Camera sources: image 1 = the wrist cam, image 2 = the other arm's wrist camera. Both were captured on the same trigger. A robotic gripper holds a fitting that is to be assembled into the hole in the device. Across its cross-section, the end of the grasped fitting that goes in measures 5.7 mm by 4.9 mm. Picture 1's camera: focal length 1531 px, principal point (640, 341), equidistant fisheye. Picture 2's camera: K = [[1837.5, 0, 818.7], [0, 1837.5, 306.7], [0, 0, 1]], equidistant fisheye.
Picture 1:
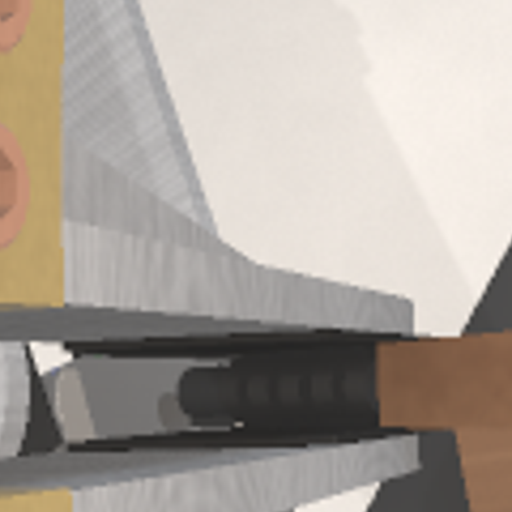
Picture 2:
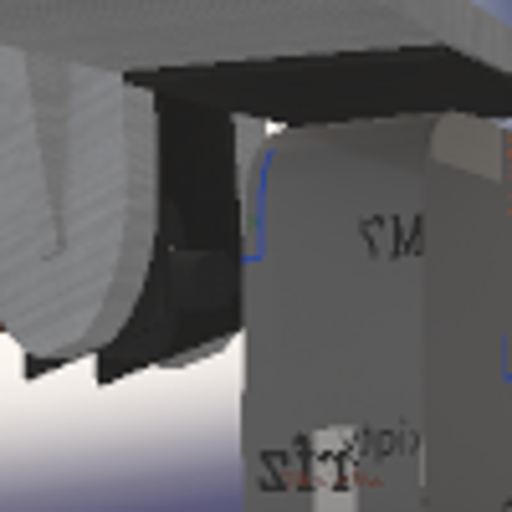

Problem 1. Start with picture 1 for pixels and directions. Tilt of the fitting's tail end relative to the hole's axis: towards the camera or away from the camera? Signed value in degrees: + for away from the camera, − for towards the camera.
-10

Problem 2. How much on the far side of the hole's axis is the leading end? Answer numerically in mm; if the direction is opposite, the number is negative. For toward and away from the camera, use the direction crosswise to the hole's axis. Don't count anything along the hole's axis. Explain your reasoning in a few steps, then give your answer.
Picture 1: leading end at (192, 392), hole at (174, 416)
Picture 2: leading end at (214, 279), hole at (286, 356)
Let g be the gap along the axis, d the offset away from picture 1's camera, and s the offset downward in picture 1
s ≈ -1.4 mm
In picture 1 it looks 2.5 mm out along the axis: 0.83 g + 0.55 d = 2.5
In picture 2 it looks -6.5 mm across the axis (down is positive): 0.95 d + 0.31 s = -6.5
Solving: g = 7.2 mm, d = -6.4 mm
=> -6.4
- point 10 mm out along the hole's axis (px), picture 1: (251, 382)
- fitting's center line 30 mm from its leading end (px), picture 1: (462, 382)
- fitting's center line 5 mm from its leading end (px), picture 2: (179, 278)
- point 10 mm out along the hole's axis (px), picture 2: (185, 361)
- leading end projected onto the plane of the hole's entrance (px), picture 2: (287, 274)
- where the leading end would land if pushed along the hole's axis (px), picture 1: (136, 417)

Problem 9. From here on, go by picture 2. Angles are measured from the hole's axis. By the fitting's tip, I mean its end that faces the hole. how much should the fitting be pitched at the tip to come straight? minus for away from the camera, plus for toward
-19°

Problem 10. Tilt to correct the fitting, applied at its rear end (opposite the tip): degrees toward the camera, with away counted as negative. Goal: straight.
19°

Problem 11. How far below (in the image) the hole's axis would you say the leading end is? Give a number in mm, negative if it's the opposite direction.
-6.5
